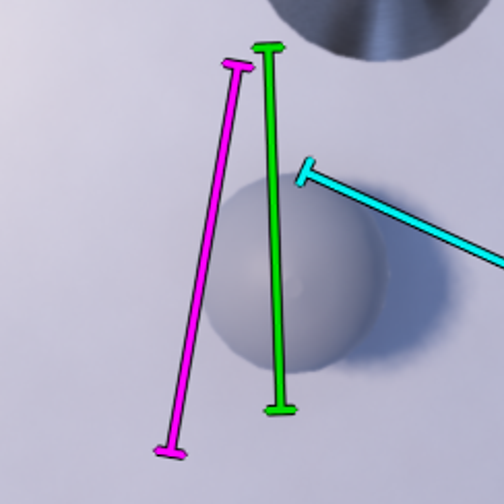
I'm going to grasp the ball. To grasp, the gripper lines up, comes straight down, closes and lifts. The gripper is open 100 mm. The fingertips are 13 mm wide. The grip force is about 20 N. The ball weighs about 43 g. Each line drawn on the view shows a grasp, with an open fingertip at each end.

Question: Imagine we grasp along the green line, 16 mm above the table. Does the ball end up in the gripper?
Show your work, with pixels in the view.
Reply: Open fingertips: (268, 47) and (280, 410)
Way in: clear.
The fingers overlap it by 35 mm from their tips.
Width at the pads: 50 mm
Once gripped, the pads press on it head-on.
Weight: about 43 g
Center of mass: (293, 269), 5 mm horizontally from the middle of where it's gripped
The pads can hold that.
Answer: Yes
